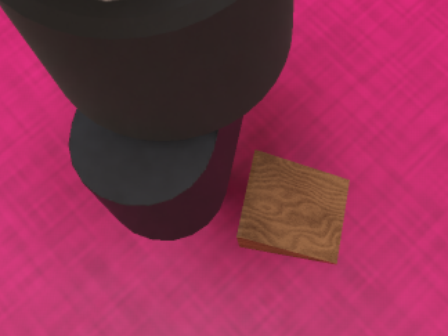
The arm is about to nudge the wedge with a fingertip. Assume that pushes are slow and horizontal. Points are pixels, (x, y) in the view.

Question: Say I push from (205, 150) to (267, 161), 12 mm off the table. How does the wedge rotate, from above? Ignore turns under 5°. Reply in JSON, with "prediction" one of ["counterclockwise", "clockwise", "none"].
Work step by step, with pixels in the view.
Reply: In the view, it goes mostly right.
The center of mass is at (282, 207).
The push's line passes above the center of mass.
Pushing right, above the center of mass, turns it clockwise.
Answer: {"prediction": "clockwise"}
